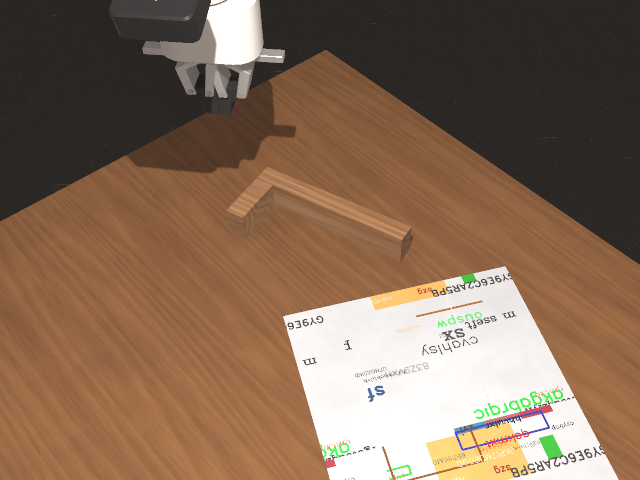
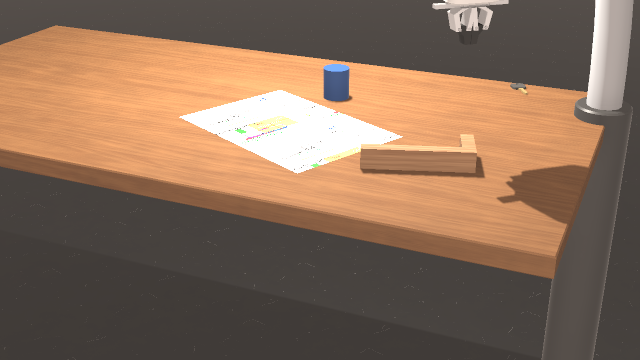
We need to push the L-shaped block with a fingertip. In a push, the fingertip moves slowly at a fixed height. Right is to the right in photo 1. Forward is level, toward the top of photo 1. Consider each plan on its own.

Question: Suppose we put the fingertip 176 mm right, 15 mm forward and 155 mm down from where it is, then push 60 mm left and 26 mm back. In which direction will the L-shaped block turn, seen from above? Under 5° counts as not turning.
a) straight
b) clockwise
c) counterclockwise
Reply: b

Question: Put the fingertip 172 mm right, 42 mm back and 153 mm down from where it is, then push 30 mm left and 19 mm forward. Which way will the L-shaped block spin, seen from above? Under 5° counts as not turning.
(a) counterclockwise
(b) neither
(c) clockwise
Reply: b

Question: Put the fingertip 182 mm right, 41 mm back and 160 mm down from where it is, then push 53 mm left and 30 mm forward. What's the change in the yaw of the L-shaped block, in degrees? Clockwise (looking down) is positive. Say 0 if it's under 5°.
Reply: 0

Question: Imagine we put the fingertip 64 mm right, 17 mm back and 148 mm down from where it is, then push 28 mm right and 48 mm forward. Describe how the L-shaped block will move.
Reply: It slides, and turns counterclockwise by about 25° (seen from above).

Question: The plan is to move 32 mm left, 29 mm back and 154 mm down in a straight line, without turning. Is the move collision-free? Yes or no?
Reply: Yes

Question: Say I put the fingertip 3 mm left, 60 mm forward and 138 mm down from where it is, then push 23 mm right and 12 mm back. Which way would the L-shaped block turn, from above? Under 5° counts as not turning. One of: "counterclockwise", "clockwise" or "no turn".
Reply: no turn

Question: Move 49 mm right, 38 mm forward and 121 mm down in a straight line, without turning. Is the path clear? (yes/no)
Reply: yes

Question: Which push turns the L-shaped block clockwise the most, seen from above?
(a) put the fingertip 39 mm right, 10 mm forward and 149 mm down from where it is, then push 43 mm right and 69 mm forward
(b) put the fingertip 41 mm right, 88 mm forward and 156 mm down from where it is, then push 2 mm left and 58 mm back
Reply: (a)
